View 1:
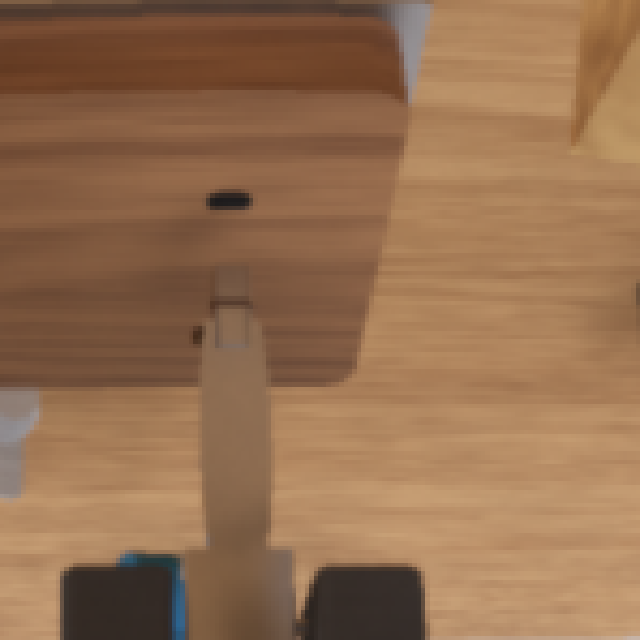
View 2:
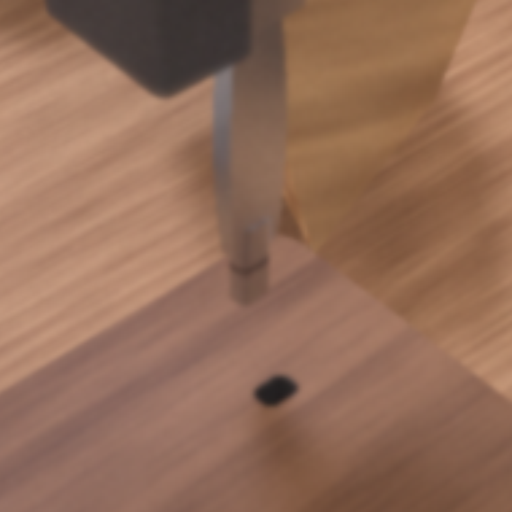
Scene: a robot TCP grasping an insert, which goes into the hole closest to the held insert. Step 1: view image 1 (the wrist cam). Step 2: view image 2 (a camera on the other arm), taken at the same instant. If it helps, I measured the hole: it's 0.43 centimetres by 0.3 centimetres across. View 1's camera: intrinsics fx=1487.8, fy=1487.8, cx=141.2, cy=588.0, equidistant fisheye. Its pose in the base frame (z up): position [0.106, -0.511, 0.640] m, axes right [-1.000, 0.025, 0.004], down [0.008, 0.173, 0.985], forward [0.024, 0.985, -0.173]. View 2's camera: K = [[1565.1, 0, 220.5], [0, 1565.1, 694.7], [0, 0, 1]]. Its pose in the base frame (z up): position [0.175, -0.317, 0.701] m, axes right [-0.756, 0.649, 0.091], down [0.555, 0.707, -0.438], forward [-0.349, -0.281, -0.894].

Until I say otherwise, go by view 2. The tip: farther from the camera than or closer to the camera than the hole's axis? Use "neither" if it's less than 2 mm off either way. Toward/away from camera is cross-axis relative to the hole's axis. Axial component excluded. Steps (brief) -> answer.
View 2: tip at (249, 292), hole at (275, 390)
View 1: tip at (230, 270), hole at (229, 201)
Let g be the gap along the axis, d the offset away from view 2's camera, and s the offset to the right in view 2
s ≈ -2.7 mm
In view 2 it looks 8.9 mm out along the axis: 0.69 g + 0.72 d + 0.01 s = 8.9
In view 1 it looks 6.5 mm out along the axis: 0.83 g - 0.39 d + 0.39 s = 6.5
Solving: g = 10.3 mm, d = 2.5 mm
Answer: farther
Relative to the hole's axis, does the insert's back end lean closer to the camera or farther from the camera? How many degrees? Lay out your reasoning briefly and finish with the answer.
If it were straight, the insert would be seen about 47° from end-on
It's seen about 47° from end-on
Its back end leans 47 - 47 = 0°
Answer: 0°
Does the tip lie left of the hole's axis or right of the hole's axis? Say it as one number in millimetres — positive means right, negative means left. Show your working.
Tip at (249, 292), hole at (275, 390)
Gap along the axis ≈ 10.2 mm
Pushed straight in, it lands at (248, 371)
Its miss has a component of 27.2 px left
Scale that way ≈ 10.18 px/mm
Offset = 27.2 / 10.18 = 2.7 mm
Answer: -2.7
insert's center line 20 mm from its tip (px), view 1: (236, 467)
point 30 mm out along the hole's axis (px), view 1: (238, 481)
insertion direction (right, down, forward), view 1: [0.00, -0.95, 0.33]
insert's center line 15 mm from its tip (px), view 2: (249, 159)
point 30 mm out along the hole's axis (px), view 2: (282, 130)
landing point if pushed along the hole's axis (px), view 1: (227, 180)
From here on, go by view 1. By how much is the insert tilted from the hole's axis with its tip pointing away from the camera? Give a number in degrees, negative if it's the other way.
0
